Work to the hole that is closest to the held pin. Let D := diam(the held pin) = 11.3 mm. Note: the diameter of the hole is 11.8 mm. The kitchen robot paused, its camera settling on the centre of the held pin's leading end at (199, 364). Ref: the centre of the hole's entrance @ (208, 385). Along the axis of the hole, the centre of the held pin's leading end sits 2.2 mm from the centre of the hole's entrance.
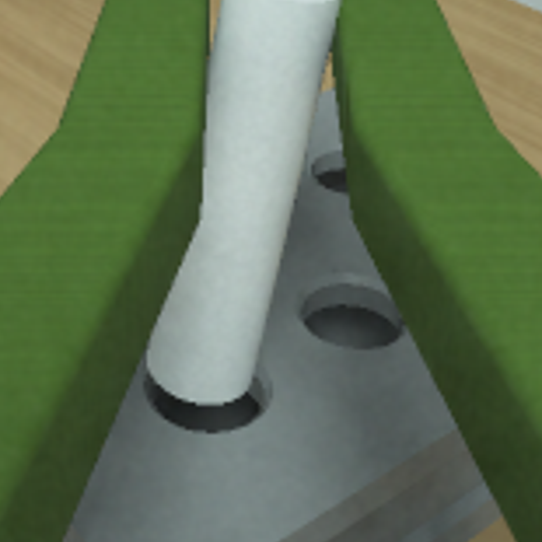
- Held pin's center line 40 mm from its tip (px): (276, 21)
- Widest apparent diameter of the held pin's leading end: 108 px
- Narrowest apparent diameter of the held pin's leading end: 73 px
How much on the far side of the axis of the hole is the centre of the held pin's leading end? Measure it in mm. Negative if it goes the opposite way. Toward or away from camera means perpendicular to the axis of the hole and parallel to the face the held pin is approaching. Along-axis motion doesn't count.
0
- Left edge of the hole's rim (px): (152, 382)
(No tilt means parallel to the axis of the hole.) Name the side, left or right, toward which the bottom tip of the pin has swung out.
left
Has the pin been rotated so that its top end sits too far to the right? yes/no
yes
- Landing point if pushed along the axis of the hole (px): (198, 382)
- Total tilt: 8°
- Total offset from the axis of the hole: 1 mm
